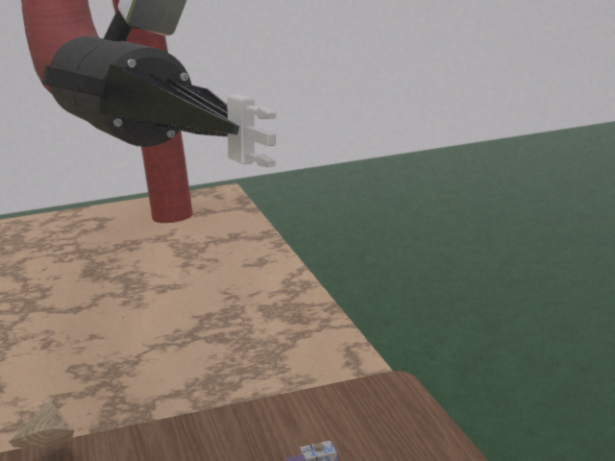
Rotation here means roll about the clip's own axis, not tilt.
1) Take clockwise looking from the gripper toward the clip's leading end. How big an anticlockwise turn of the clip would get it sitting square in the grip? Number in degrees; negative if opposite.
16
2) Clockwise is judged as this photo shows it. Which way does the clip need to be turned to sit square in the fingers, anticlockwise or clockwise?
clockwise
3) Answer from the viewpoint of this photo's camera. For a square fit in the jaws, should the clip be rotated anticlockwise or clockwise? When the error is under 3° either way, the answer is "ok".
clockwise
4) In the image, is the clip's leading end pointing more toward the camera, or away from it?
toward
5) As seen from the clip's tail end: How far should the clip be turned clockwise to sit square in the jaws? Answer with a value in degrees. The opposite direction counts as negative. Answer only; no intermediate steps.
-16
